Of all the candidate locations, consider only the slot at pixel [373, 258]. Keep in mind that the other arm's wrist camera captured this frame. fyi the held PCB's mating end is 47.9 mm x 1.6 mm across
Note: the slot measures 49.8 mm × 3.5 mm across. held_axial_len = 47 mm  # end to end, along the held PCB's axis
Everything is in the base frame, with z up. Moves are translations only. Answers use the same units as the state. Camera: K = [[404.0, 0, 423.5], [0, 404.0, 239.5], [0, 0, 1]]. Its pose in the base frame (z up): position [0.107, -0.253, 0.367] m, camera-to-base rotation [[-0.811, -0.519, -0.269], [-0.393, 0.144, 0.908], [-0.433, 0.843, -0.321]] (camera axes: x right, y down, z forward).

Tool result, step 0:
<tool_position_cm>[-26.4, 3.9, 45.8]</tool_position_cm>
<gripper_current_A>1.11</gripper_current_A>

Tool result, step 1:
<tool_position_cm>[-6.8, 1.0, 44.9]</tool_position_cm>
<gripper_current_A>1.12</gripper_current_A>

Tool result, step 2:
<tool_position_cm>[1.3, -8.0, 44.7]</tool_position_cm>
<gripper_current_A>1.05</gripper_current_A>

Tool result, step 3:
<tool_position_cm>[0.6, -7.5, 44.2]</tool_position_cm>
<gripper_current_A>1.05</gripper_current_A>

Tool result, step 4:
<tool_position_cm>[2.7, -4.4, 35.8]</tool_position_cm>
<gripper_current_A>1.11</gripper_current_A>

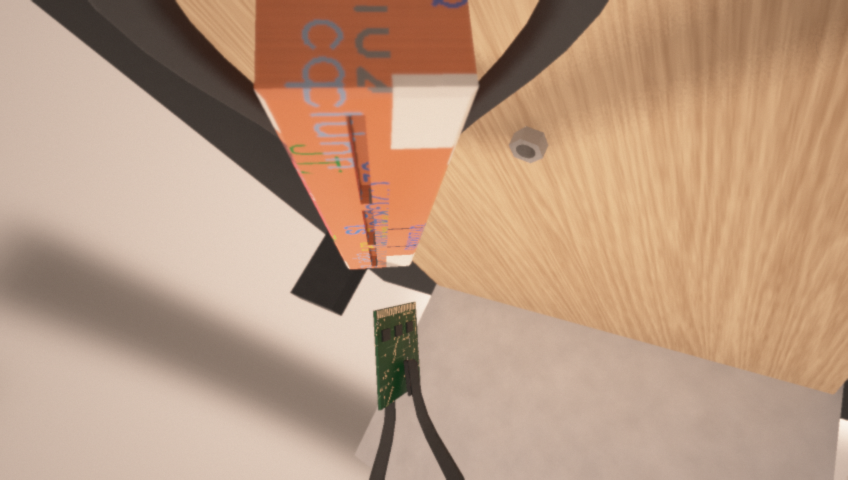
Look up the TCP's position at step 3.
[0.6, -7.5, 44.2]
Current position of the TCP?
[2.7, -4.4, 35.8]
